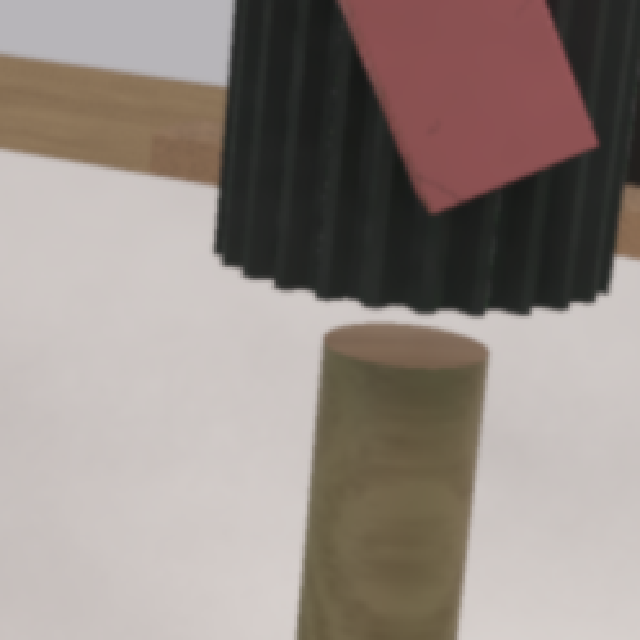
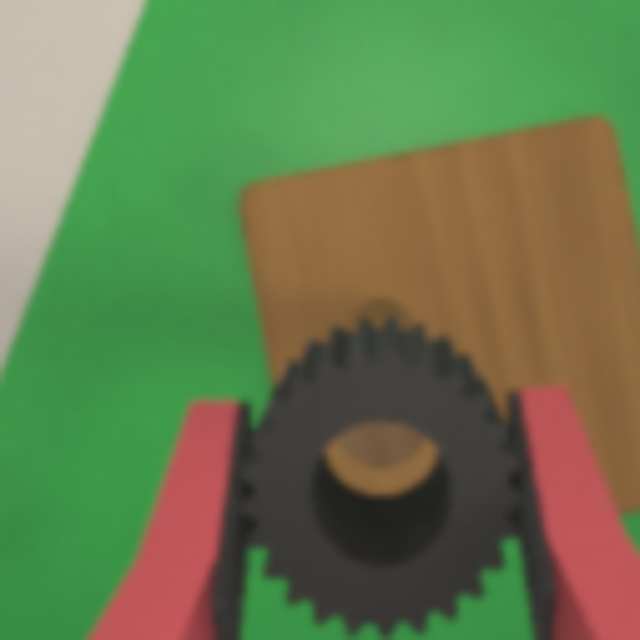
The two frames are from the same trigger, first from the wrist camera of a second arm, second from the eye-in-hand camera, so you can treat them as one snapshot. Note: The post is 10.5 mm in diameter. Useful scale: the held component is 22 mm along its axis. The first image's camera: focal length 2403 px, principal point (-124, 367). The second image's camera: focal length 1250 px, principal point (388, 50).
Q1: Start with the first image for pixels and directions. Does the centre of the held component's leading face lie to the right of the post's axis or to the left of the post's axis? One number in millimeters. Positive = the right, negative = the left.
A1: -0.3
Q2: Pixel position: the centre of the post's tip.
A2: (405, 344)
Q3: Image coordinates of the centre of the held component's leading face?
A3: (409, 264)
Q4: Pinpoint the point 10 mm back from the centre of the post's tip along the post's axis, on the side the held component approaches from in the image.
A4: (421, 191)
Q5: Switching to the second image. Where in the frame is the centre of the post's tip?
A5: (381, 420)
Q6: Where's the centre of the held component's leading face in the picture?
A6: (381, 434)
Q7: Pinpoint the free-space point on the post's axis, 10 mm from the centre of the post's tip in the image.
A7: (381, 442)
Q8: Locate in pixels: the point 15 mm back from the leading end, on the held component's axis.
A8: (381, 471)
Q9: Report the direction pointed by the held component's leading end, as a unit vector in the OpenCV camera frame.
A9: [0.00, 0.08, 1.00]
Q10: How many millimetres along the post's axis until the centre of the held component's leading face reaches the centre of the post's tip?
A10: 5.3 mm
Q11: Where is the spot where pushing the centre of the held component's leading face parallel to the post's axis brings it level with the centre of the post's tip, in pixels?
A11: (381, 423)
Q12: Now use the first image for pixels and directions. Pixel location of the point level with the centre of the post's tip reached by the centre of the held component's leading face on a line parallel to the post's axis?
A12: (401, 344)
